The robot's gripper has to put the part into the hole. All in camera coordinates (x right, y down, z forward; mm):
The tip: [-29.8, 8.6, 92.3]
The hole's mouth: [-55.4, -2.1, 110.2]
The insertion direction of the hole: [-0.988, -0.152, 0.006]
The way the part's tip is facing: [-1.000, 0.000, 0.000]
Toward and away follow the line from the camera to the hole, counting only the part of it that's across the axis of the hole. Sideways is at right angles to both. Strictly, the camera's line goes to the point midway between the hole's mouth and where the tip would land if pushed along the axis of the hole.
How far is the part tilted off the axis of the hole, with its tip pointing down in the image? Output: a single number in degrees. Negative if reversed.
9
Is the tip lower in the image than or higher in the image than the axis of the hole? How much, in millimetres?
8 mm lower
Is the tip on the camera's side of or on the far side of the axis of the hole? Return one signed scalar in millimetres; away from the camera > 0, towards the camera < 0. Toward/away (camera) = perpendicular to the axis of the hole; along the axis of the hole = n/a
-17
